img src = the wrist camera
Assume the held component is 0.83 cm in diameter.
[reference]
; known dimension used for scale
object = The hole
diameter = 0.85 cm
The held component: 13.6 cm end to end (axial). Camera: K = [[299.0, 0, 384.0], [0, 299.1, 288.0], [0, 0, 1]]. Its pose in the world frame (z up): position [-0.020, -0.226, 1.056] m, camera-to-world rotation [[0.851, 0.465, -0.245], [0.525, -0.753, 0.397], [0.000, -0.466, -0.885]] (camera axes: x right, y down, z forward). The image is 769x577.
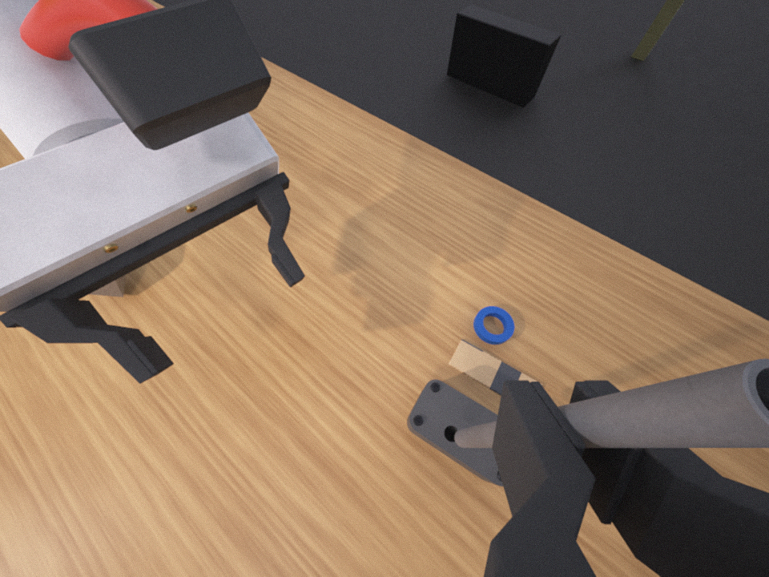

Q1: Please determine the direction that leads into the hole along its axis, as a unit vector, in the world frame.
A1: [0.00, 0.00, -1.00]
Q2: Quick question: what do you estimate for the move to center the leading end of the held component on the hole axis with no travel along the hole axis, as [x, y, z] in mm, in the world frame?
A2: [-2.3, 1.9, 0.0]
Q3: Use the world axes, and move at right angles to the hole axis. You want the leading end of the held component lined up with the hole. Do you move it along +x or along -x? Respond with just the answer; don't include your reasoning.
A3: -x
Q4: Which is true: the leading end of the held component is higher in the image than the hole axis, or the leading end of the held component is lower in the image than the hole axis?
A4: lower
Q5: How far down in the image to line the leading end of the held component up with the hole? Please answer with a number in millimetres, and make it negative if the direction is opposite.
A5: -2.8
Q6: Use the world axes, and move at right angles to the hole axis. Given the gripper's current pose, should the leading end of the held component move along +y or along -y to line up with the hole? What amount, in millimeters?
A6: +y, 1.9 mm
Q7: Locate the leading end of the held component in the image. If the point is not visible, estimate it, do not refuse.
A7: (462, 438)
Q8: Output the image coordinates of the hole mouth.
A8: (451, 433)
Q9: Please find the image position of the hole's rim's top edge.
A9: (450, 425)
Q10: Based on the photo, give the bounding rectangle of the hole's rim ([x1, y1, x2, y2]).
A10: [444, 425, 459, 442]
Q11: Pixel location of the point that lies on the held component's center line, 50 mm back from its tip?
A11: (496, 434)
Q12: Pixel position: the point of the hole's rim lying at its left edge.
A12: (444, 433)
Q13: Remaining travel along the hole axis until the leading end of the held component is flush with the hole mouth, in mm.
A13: Unclear from nearly end-on: roughly 11 to 31 mm. A side view would help.
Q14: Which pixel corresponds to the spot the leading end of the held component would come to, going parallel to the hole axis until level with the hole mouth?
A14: (453, 439)
